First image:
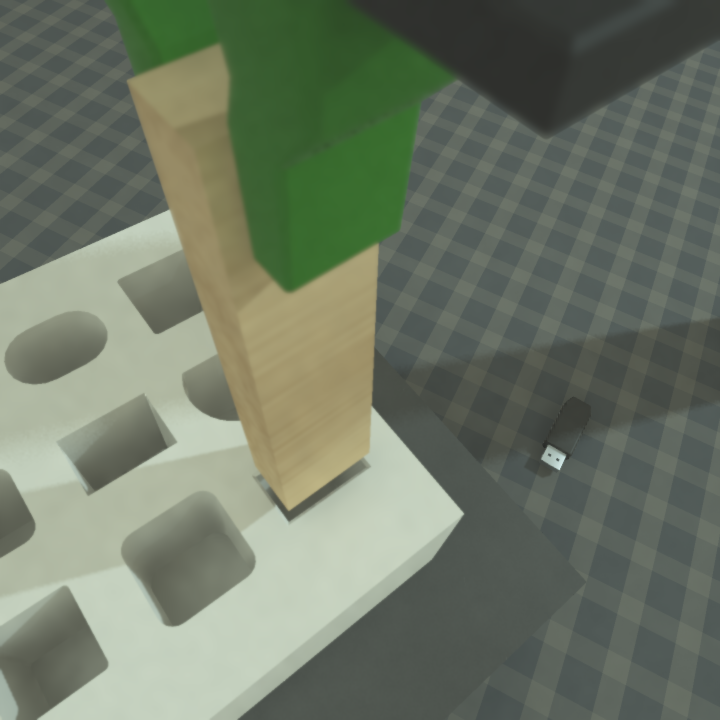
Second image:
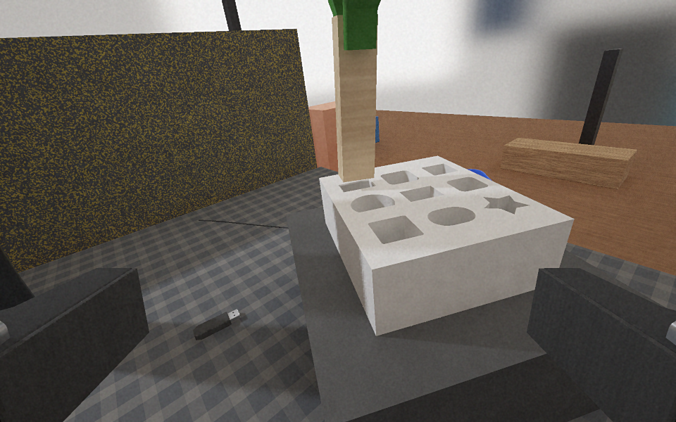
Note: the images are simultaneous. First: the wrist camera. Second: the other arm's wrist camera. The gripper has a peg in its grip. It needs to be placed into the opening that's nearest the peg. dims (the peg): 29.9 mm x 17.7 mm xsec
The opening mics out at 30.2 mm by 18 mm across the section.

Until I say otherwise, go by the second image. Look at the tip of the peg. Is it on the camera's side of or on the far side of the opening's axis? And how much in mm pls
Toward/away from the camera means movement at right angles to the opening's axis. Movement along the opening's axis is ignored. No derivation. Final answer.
0 mm
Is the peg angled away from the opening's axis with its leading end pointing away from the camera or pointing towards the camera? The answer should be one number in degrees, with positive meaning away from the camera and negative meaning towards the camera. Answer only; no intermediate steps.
3
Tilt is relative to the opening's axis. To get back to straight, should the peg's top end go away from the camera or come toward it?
Away
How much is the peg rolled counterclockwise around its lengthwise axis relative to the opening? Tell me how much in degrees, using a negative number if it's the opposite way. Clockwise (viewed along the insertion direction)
0
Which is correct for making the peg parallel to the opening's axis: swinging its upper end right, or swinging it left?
left
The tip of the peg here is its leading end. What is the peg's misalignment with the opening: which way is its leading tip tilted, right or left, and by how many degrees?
Left, 4 degrees
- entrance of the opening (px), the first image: [312, 470]
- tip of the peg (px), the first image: [312, 459]
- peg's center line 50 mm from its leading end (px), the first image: [300, 372]
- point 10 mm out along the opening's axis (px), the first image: [312, 458]
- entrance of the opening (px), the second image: [356, 185]
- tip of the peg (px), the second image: [356, 176]
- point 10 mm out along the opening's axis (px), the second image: [356, 175]
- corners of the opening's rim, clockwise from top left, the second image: [339, 185], [368, 179], [375, 185], [344, 191]
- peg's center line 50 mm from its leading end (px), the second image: [355, 122]
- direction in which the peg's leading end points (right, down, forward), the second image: [0.04, 0.86, 0.50]
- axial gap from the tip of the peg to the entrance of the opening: 9 mm
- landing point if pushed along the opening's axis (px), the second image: [356, 185]
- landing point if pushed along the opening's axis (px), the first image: [312, 470]
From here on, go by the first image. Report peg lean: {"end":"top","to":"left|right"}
{"end":"top","to":"left"}
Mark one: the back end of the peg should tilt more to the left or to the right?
right
